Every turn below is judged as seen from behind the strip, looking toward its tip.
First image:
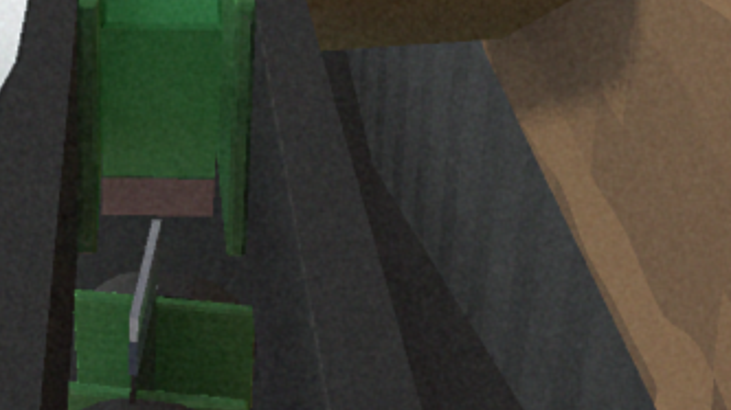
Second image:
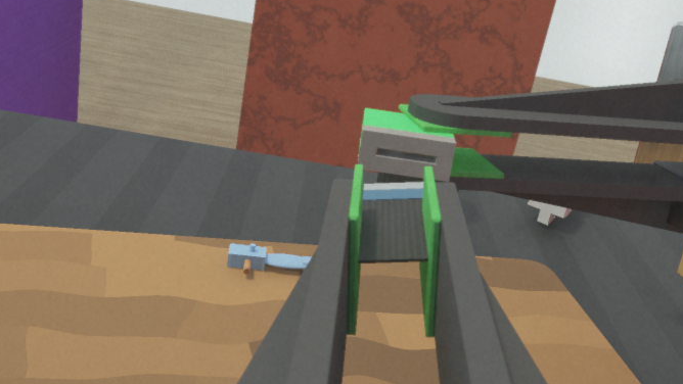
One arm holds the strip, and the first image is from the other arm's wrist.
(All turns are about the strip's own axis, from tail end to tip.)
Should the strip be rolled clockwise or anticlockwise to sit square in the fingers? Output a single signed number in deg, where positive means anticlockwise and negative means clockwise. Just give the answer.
-4
